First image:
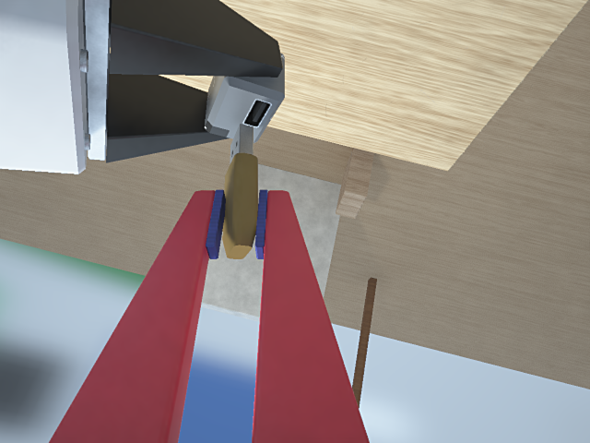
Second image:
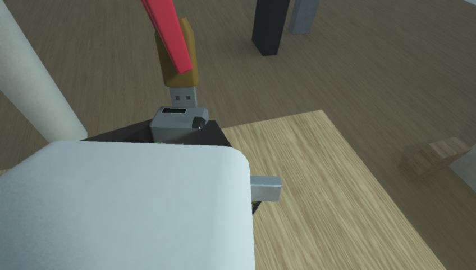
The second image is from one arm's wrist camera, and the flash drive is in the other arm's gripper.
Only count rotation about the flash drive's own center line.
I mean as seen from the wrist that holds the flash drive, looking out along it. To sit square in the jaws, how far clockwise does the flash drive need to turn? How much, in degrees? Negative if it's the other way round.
-23
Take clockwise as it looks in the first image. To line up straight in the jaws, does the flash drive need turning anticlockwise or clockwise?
anticlockwise
